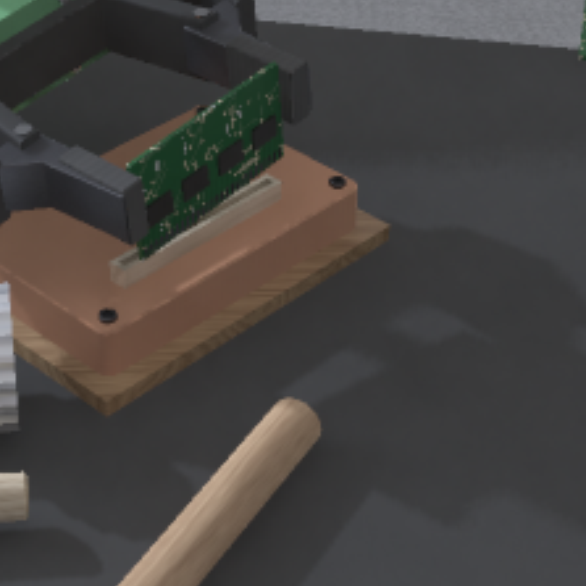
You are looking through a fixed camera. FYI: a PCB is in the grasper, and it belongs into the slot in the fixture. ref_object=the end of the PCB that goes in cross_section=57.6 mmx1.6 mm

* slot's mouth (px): (198,220)
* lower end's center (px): (214,206)
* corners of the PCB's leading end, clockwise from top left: (141,258), (278,155), (282,157), (145,260)
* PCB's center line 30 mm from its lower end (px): (204,118)
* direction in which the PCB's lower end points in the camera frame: [0.08, 0.78, 0.62]
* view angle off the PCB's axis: 51.3°
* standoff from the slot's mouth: 7.5 mm
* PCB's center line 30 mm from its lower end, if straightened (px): (214,113)
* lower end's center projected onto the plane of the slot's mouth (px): (213,228)
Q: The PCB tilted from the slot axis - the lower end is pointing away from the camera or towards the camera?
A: away
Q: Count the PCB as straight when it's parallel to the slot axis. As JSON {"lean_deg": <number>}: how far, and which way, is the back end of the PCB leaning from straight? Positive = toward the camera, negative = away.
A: {"lean_deg": 4.6}
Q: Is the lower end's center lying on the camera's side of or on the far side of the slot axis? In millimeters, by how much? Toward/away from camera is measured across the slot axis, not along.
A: camera's side, 3.9 mm
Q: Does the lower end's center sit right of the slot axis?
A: yes
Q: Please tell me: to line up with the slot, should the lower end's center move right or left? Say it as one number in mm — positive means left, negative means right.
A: +4.3
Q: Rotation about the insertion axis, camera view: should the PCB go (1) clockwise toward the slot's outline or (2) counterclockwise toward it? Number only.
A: 1
